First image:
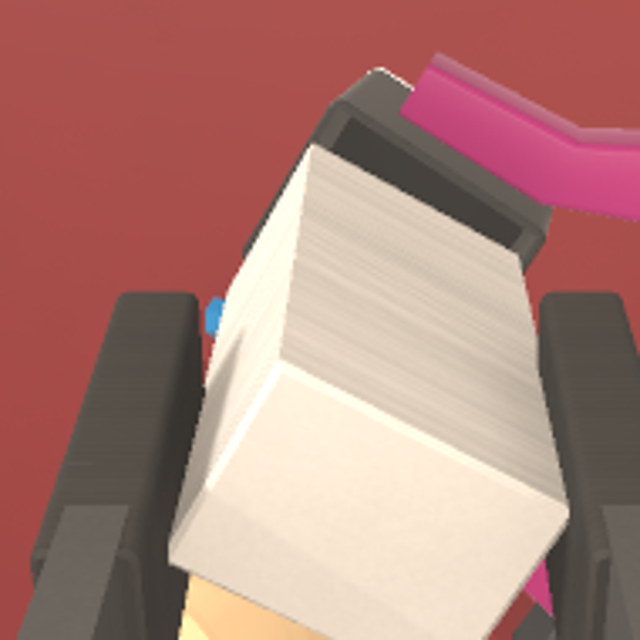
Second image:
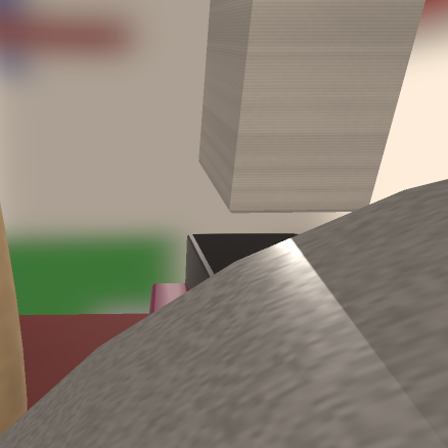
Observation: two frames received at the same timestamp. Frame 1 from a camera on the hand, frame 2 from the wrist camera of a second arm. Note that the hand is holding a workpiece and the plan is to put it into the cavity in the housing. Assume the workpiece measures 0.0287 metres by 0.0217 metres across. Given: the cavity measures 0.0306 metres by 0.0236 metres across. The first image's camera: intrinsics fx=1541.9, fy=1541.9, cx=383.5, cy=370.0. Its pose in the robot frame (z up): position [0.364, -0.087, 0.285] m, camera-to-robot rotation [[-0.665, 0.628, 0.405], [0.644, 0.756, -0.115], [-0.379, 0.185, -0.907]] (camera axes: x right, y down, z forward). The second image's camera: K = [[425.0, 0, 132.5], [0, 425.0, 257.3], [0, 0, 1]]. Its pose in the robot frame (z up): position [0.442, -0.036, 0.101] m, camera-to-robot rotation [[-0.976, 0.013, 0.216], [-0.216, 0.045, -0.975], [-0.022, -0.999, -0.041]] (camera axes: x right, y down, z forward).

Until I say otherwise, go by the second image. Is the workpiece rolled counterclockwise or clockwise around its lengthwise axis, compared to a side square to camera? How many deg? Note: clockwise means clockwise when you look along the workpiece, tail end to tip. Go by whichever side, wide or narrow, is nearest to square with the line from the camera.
counterclockwise, 20°

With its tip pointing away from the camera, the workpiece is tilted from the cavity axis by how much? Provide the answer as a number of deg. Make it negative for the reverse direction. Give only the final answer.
+10

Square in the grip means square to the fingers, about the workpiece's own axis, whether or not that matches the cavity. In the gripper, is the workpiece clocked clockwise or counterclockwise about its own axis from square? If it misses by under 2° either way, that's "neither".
clockwise

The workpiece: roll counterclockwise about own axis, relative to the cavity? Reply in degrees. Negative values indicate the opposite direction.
+2

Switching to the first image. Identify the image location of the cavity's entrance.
[390, 246]

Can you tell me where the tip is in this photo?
[372, 271]

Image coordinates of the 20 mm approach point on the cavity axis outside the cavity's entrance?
[365, 287]

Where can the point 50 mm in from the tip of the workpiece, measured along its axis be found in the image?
[368, 458]

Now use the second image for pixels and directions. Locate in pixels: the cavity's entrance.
[263, 253]

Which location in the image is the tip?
[269, 184]

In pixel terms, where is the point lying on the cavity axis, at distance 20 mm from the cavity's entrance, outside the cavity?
[273, 146]

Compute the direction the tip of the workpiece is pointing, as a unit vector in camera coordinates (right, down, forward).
[0.00, 0.88, 0.47]

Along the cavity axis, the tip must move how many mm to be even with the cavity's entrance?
13 mm

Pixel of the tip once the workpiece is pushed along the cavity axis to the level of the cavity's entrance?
[263, 252]

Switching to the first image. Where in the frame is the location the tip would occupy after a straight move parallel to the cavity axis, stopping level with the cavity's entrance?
[388, 245]
